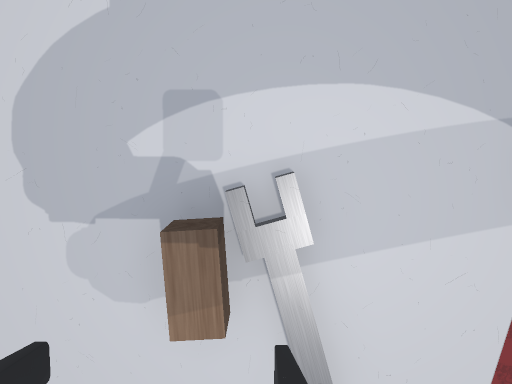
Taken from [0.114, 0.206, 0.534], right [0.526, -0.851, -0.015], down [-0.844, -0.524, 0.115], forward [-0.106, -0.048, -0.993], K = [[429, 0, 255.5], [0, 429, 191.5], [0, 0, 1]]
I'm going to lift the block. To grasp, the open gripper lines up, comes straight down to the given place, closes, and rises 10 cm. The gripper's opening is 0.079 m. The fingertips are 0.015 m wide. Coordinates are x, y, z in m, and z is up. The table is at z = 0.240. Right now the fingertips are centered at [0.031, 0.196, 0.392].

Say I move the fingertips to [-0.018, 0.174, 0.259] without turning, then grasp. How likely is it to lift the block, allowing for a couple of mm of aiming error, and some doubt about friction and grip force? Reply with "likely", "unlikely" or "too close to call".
too close to call

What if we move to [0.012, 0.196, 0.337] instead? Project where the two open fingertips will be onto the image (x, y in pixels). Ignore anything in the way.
[86, 334] and [250, 337]
